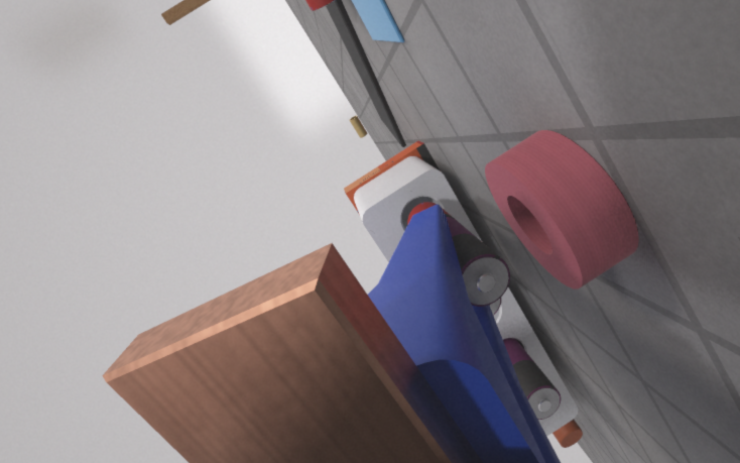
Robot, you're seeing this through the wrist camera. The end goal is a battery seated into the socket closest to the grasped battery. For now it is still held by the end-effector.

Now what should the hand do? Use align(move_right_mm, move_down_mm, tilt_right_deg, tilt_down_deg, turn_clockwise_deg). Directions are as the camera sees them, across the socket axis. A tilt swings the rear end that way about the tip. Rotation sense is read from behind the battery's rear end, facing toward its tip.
align(0.5, 0.9, -2, -1, 0)
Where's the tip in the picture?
(426, 220)
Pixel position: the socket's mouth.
(423, 217)
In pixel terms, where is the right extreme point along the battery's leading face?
(445, 219)
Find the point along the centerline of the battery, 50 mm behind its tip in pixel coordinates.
(484, 281)
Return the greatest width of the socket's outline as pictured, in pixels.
42 px
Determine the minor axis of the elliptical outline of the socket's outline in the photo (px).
39 px
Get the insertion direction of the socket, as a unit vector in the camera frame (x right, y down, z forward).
[-0.17, -0.22, 0.96]
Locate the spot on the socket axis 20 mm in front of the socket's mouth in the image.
(438, 234)
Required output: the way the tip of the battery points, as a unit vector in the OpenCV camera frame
[-0.20, -0.23, 0.95]
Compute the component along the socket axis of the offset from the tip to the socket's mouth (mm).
6.6 mm
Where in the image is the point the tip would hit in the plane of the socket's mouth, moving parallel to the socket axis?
(422, 215)
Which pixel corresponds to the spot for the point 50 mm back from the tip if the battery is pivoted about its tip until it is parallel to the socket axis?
(478, 279)
